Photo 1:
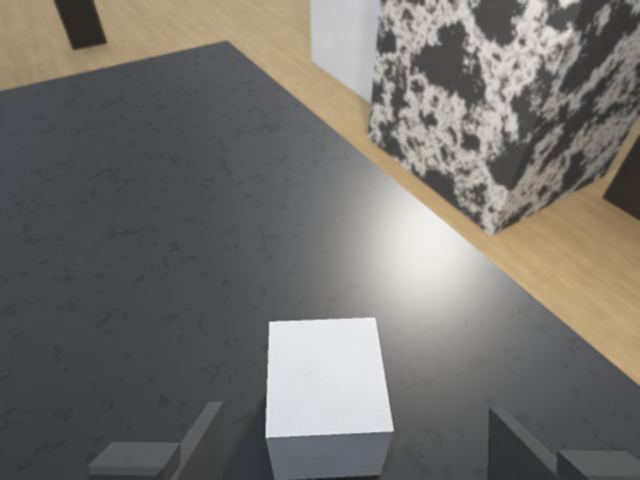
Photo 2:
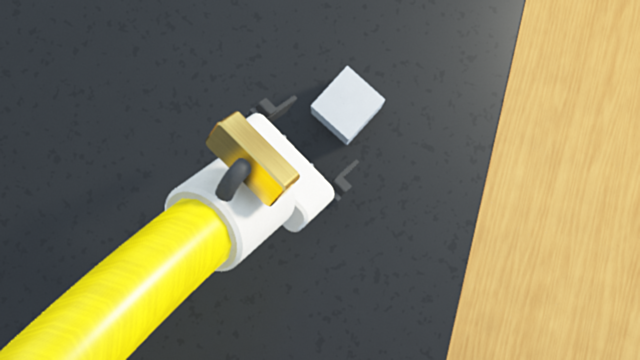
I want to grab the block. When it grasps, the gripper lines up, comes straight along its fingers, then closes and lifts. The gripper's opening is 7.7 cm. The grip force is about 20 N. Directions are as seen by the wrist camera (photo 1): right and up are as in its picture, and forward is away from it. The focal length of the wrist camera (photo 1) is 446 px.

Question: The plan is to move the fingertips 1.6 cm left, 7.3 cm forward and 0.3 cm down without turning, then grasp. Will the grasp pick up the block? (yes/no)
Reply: yes

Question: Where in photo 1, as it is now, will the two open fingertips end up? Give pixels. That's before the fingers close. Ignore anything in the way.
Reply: (222, 373) and (391, 376)

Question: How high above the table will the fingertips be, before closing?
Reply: 4.2 cm
